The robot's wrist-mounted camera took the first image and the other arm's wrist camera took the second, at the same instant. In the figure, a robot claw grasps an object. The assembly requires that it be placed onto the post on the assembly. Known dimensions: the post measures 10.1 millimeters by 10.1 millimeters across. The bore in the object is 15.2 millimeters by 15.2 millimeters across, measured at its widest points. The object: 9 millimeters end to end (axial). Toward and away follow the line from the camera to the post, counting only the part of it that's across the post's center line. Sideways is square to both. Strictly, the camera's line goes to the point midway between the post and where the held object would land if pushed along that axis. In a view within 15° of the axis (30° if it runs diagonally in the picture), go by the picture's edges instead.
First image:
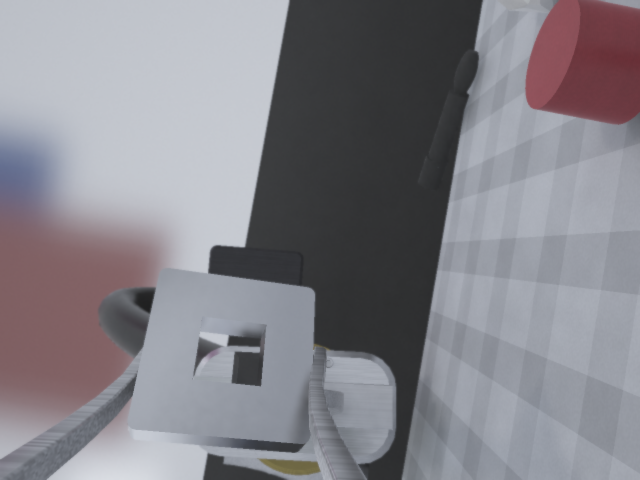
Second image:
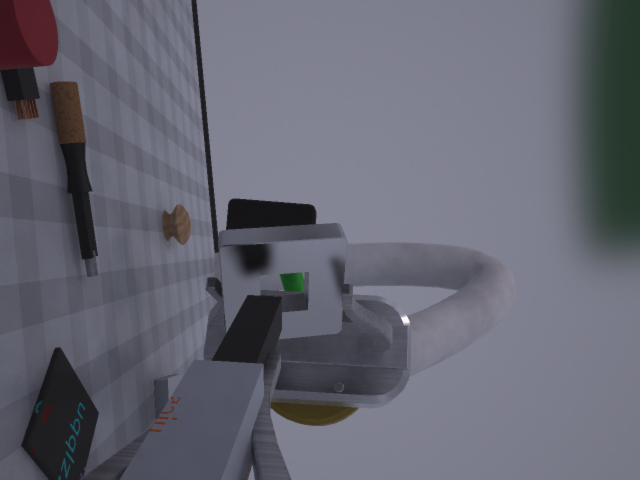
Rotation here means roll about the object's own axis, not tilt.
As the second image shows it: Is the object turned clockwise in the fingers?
yes

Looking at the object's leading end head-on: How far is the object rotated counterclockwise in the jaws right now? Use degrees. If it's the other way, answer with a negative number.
-2

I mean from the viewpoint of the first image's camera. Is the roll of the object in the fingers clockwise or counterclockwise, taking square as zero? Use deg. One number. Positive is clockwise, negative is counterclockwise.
-2

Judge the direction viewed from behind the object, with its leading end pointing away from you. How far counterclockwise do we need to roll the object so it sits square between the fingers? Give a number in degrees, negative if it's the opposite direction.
-2

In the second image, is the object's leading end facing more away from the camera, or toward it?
toward
